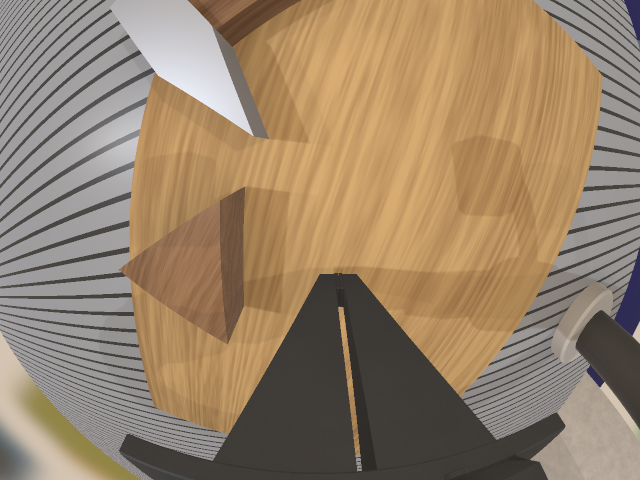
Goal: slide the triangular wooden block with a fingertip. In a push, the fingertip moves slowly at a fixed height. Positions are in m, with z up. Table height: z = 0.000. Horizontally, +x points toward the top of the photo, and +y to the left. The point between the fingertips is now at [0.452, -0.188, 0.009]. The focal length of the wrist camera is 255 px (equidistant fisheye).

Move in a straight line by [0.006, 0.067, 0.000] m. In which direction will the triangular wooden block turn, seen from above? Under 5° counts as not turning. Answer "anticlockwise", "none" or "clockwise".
clockwise

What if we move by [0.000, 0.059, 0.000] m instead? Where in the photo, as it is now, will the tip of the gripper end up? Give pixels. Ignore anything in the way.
[223, 280]

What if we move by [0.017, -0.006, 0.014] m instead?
[354, 263]

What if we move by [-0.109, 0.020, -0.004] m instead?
[305, 401]
